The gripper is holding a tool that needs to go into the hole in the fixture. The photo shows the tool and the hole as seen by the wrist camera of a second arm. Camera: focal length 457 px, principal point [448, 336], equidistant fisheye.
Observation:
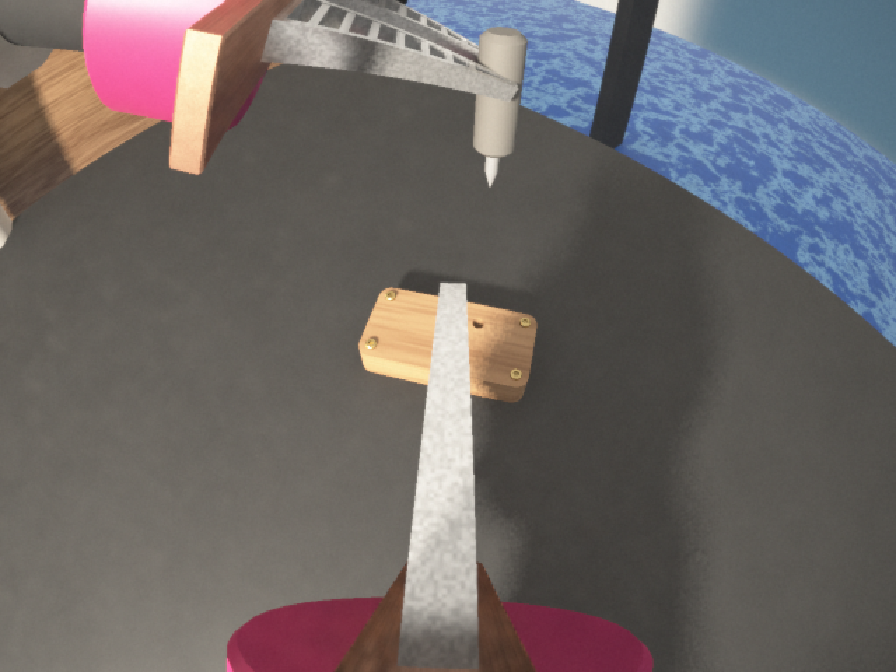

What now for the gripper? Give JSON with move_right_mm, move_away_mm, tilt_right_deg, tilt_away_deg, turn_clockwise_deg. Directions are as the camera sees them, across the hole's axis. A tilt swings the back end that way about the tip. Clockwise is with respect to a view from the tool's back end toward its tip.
{"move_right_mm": 1.1, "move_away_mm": -0.6, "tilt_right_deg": 0, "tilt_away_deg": 0, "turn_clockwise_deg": 0}
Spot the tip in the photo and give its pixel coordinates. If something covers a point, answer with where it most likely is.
[490, 186]
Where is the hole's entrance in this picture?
[478, 323]
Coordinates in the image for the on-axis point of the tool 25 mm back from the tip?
[496, 119]
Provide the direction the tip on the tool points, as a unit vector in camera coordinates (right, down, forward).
[-0.02, 0.57, 0.82]
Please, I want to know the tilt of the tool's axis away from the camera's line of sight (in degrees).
54.2
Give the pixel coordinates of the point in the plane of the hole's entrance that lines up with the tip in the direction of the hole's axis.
[475, 321]
